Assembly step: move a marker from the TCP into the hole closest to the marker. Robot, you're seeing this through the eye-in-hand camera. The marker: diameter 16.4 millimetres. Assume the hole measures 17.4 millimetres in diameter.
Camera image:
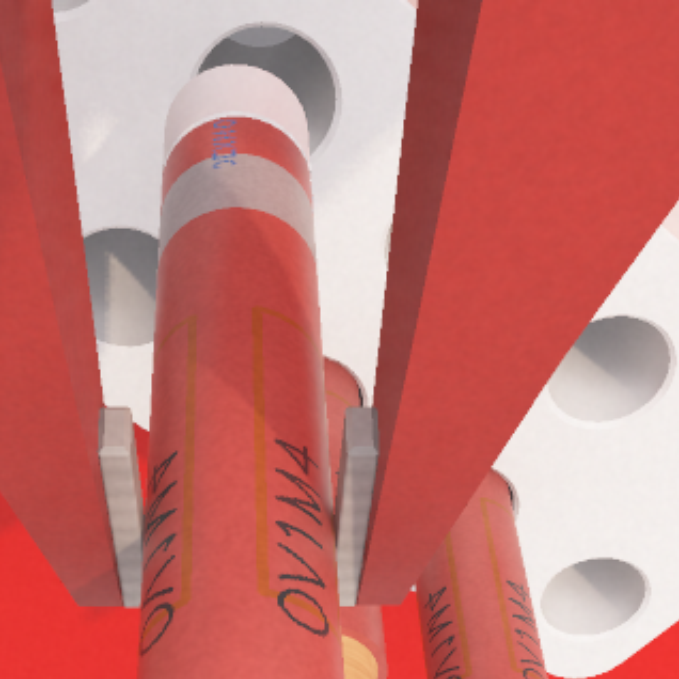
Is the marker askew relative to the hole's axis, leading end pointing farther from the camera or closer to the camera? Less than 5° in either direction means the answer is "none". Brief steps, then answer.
If it were straight, the marker would be seen about 25° from end-on
It's seen about 28° from end-on
Its rear end leans 28 - 25 = 3° farther from the camera, so its leading end points closer to the camera
Answer: none
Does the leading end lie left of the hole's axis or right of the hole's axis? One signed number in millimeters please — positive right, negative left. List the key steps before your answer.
Leading end at (236, 132), hole at (264, 105)
Gap along the axis ≈ 11.1 mm
Pushed straight in, it lands at (236, 89)
Its miss has a component of 27.8 px left
Scale that way ≈ 8.32 px/mm
Offset = 27.8 / 8.32 = 3.3 mm
Answer: -3.3
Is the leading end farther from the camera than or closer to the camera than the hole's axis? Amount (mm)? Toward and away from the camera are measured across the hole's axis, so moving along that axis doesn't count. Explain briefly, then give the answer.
Leading end at (236, 132), hole at (264, 105)
Gap along the axis ≈ 11.1 mm
Pushed straight in, it lands at (236, 89)
Its miss has a component of 15.8 px closer to the camera
Scale that way ≈ 8.53 px/mm
Offset = 15.8 / 8.53 = 1.9 mm
Answer: 1.9 mm closer
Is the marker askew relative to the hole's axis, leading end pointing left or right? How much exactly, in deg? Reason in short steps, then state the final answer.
Leading end at (236, 132)
50 mm back along its center line: (238, 414)
If it were straight, that would be at (238, 385)
The difference has a component of 0.9 px left
At about 10.87 px/mm, that's 0.9 / 10.87 = 0.1 mm
Its rear end leans asin(0.1 / 50) = 0° that way
Answer: 0°
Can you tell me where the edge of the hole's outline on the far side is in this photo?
(265, 175)
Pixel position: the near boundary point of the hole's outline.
(263, 28)
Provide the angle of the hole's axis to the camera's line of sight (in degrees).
24
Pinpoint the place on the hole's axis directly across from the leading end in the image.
(265, 147)
